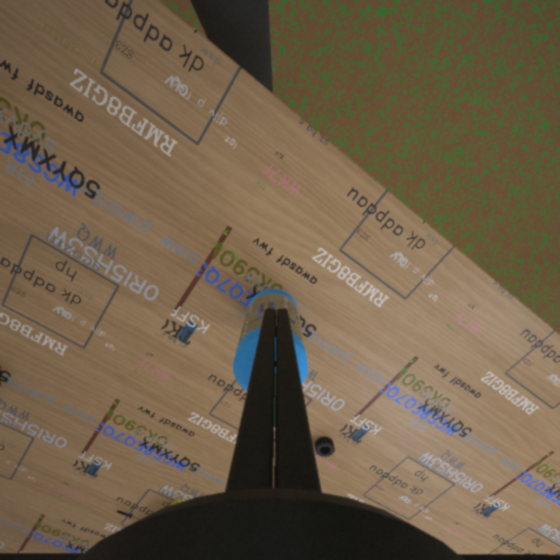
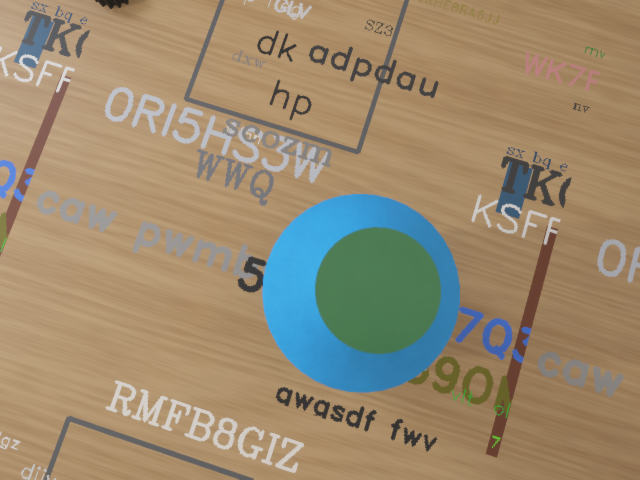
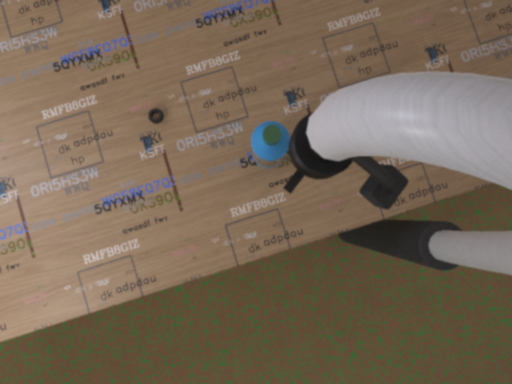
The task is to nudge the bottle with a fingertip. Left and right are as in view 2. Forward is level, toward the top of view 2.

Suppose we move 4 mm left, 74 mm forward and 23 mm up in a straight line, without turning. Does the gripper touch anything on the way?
No
